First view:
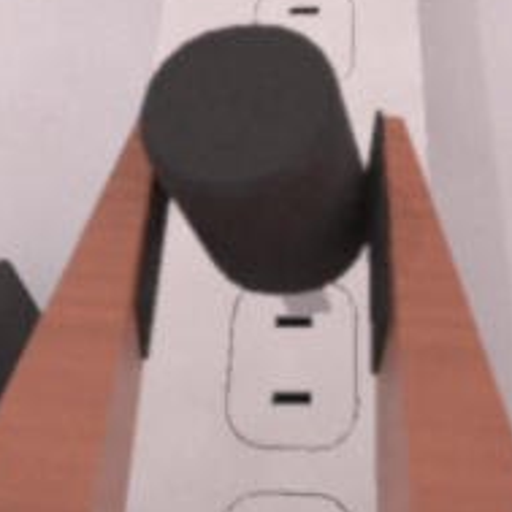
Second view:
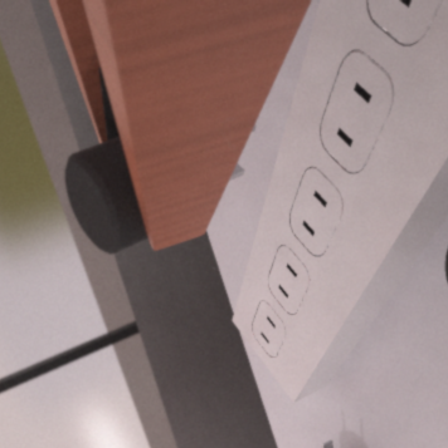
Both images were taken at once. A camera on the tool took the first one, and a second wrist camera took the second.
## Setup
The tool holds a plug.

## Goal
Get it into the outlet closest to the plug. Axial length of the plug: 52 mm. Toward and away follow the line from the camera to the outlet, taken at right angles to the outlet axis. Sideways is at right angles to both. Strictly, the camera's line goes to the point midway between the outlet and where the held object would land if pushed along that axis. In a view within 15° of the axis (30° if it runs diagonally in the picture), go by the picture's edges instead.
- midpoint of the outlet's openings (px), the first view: [292, 358]
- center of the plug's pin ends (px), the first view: [311, 265]
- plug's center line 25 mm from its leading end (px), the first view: [279, 196]
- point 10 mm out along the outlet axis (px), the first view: [289, 337]
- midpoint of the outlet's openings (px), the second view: [353, 116]
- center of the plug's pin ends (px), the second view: [243, 144]
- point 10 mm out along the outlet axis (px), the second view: [326, 125]
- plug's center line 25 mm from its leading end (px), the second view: [173, 173]
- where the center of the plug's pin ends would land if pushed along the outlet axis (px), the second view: [341, 110]
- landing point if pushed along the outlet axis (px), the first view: [322, 352]
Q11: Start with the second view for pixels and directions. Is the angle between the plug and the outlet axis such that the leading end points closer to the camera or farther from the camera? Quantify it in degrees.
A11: 7 degrees farther
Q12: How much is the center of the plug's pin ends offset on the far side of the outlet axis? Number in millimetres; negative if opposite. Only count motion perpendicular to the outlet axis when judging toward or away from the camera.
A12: +4.6
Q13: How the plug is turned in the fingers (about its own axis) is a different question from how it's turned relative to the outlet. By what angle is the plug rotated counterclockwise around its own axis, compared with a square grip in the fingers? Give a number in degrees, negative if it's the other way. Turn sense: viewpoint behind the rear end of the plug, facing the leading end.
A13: +1
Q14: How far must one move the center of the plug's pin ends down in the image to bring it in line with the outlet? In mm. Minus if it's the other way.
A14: +2.5
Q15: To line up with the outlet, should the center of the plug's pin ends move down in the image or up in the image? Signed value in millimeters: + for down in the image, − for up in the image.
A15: +2.5
